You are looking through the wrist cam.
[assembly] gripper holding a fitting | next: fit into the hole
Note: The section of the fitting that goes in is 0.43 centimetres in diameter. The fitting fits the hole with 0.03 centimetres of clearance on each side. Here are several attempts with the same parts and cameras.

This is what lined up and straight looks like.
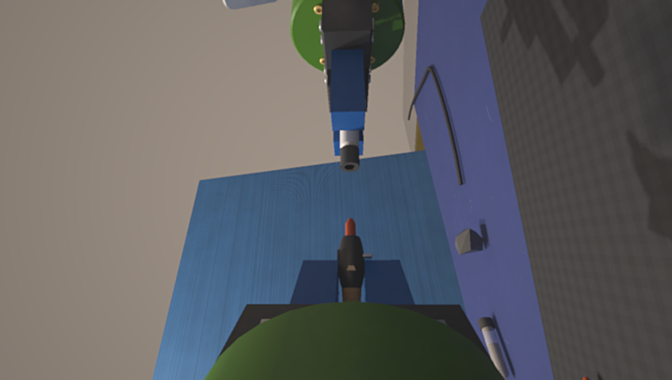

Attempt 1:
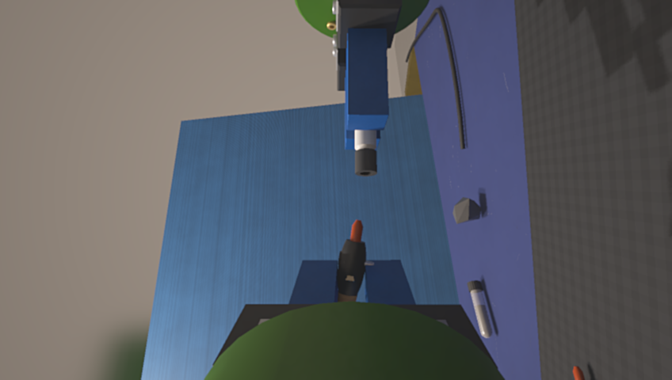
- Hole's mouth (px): (366, 173)
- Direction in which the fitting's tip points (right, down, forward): [0.15, -0.99, 0.02]

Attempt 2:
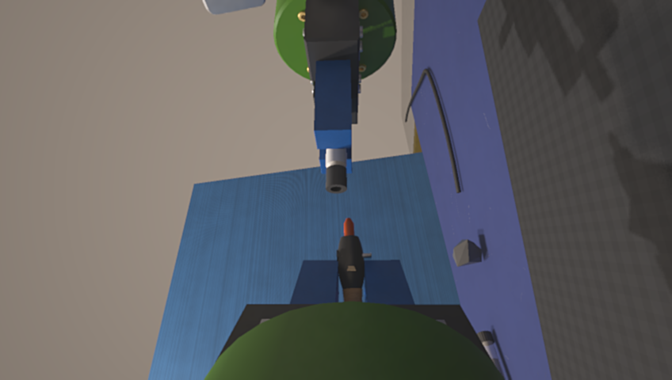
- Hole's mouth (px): (336, 189)
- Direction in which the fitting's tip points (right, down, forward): [-0.04, -0.92, 0.40]

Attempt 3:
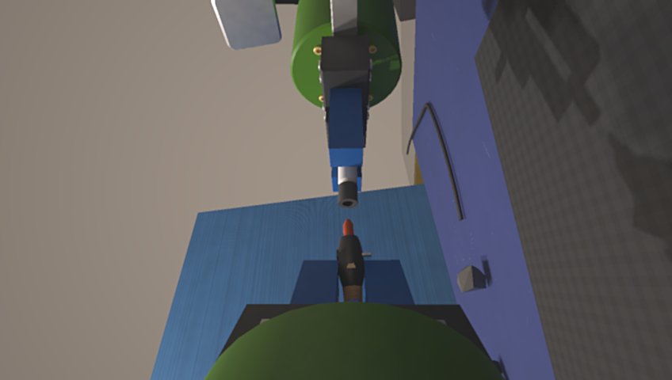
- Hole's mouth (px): (348, 203)
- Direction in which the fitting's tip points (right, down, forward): [-0.04, -0.87, 0.50]

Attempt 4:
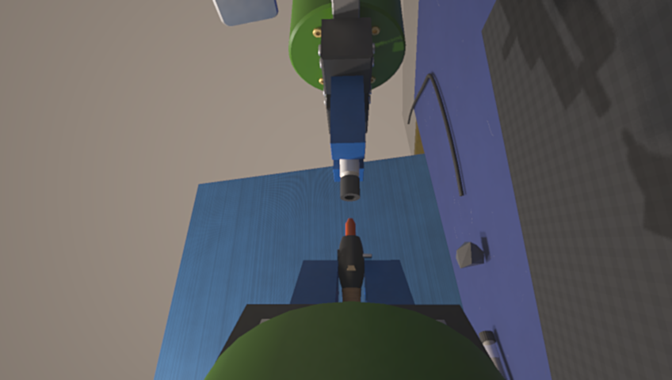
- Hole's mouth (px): (350, 197)
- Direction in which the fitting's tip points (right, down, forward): [0.01, -0.91, 0.42]

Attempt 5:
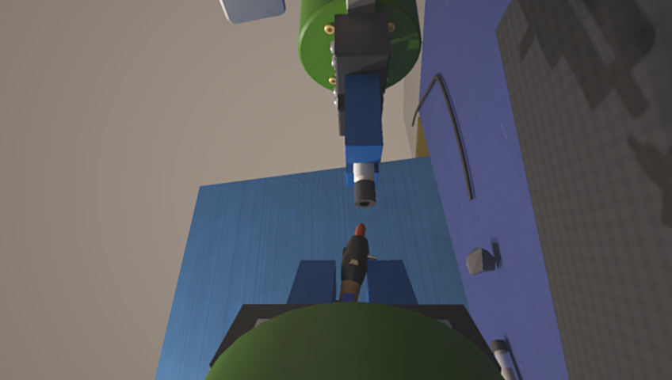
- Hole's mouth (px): (365, 203)
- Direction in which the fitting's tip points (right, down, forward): [0.20, -0.75, 0.64]

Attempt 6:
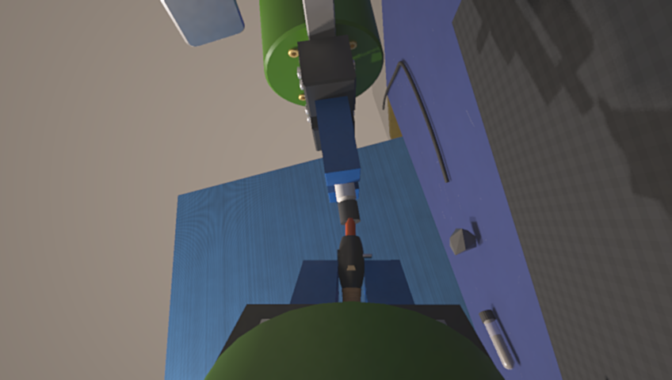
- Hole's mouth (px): (350, 222)
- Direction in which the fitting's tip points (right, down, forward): [0.01, -0.91, 0.42]

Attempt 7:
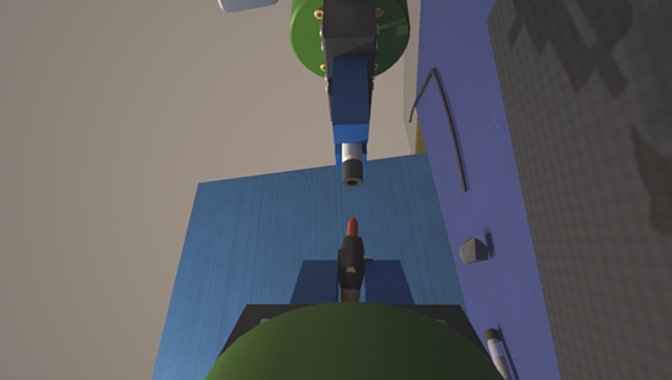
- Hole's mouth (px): (352, 182)
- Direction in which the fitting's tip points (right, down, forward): [0.06, -0.93, 0.35]
